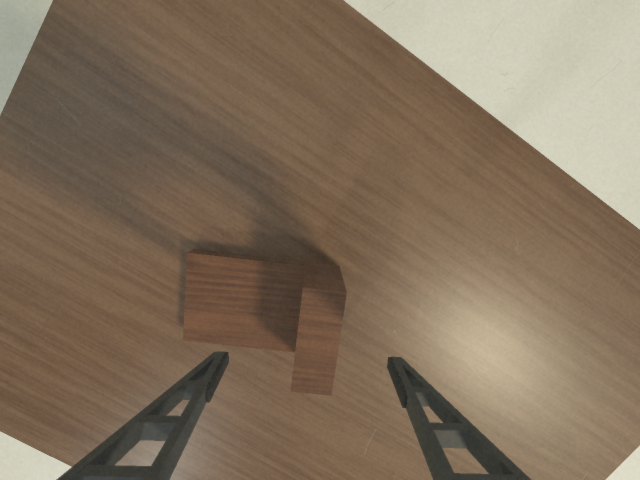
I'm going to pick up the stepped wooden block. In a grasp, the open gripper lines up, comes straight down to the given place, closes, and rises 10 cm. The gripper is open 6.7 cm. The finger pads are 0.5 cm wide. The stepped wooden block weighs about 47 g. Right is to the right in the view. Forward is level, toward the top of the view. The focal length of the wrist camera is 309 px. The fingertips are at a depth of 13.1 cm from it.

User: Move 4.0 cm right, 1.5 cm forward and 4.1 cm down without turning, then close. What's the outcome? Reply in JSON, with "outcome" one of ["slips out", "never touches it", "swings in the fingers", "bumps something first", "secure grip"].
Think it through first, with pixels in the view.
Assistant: Open fingertips: (321, 288) and (443, 292)
Their height above the table: 1.5 cm
Way in: a finger hits the stepped wooden block at (320, 305).
Answer: {"outcome": "bumps something first"}
